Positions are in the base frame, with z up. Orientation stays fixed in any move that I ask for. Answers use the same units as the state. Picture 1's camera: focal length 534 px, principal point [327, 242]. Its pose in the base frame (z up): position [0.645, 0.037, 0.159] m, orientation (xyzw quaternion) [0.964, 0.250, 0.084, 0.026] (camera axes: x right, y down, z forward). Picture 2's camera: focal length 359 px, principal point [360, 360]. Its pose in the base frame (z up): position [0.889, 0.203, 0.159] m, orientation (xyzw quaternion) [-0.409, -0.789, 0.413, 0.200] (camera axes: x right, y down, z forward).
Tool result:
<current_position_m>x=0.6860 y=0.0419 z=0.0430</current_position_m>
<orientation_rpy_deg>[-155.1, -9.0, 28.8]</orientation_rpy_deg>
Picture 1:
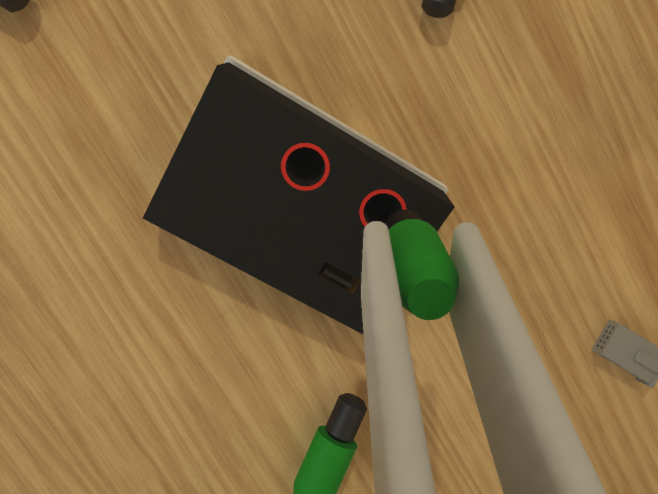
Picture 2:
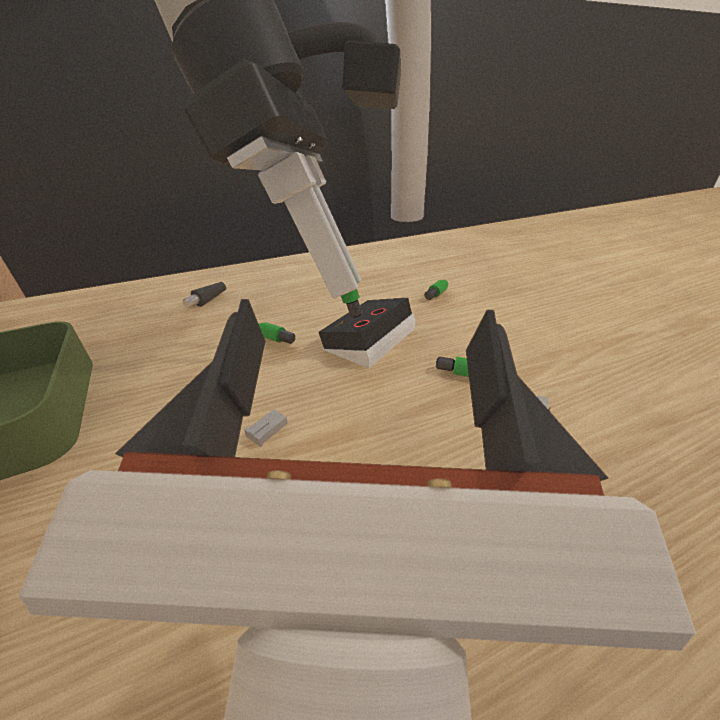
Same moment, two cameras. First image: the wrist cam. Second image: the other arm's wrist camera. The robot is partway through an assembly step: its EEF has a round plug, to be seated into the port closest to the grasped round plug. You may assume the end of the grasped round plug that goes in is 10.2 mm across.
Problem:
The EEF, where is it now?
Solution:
x=0.6860 y=0.0419 z=0.0430
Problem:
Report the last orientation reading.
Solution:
[-155.1, -9.0, 28.8]
